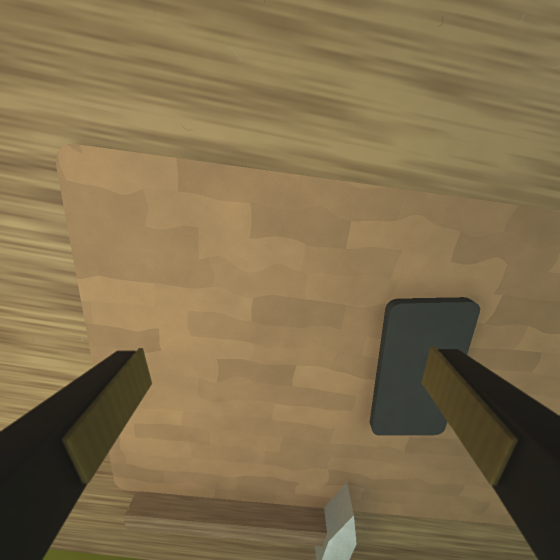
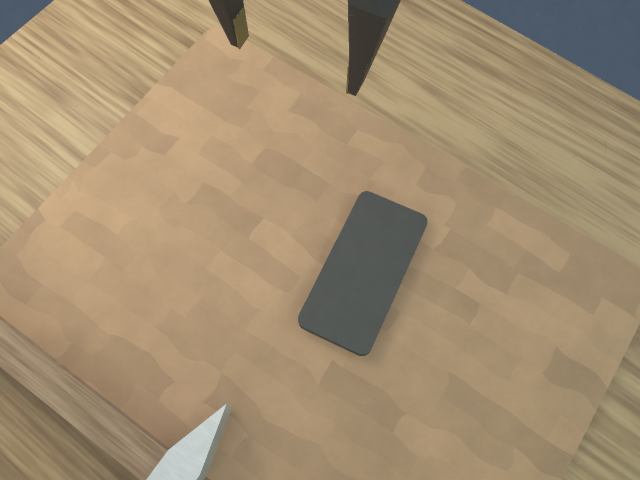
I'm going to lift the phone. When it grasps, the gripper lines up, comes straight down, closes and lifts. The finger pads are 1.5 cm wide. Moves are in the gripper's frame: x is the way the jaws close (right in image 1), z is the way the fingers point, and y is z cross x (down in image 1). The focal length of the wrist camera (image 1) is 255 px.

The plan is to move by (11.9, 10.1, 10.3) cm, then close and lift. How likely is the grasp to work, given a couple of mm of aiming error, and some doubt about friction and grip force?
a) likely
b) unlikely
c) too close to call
a

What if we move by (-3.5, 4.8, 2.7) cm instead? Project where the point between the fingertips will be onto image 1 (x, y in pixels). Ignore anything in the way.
(218, 403)

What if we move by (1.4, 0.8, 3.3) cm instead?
(314, 331)

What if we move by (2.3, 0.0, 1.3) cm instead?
(344, 341)

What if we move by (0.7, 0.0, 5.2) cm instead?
(298, 298)
